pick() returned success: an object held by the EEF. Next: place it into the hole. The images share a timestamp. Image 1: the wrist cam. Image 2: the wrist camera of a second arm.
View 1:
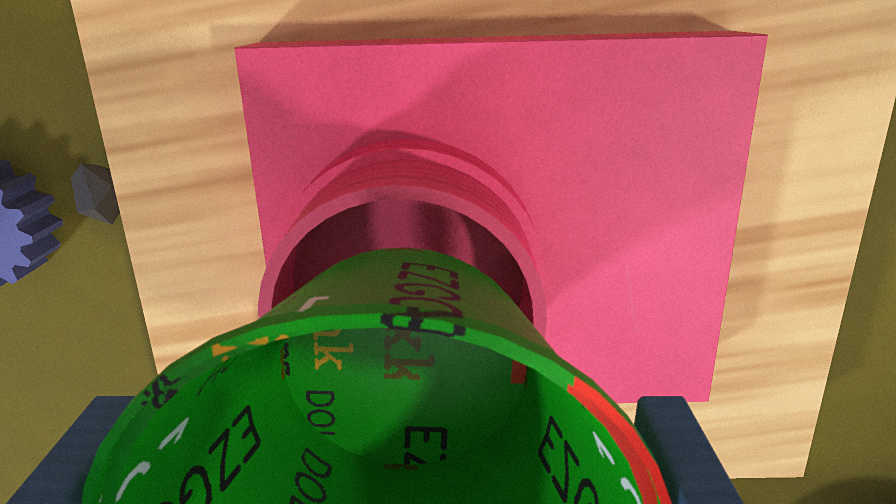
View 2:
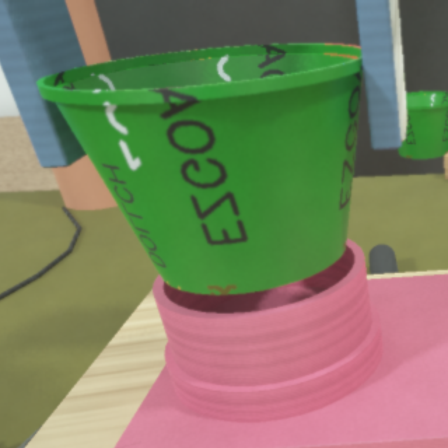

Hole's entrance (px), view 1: [402, 324]
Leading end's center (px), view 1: [405, 364]
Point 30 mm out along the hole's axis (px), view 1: [386, 437]
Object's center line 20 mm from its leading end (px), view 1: [395, 443]
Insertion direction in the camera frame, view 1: [0.00, -0.38, 0.93]
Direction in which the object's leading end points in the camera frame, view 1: [0.00, -0.38, 0.93]
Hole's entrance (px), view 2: [261, 268]
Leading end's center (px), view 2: [255, 252]
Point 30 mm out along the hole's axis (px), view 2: [234, 143]
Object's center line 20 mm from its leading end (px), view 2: [236, 167]
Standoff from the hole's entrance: 5.9 mm
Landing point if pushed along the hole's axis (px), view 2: [260, 275]
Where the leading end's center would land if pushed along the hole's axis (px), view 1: [407, 346]

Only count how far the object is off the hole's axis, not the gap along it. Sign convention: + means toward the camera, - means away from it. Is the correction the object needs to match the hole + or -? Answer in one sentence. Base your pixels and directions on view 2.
The correction is -.

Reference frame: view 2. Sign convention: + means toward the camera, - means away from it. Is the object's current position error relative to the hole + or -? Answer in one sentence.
The error is +.

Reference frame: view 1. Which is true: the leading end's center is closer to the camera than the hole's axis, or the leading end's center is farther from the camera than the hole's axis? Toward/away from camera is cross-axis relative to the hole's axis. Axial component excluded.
Farther
